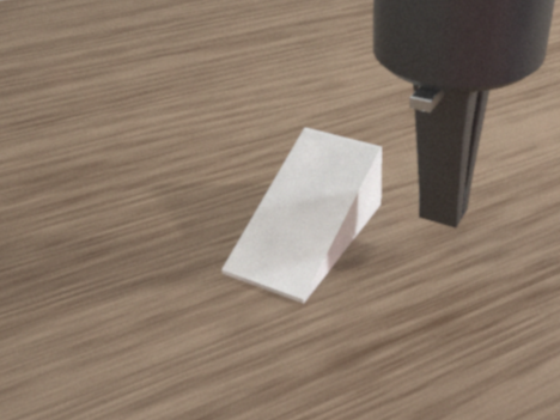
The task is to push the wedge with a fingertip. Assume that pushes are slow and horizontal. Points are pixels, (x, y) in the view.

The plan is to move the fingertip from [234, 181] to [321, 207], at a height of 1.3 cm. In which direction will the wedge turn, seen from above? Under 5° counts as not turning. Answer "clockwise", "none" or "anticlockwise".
none
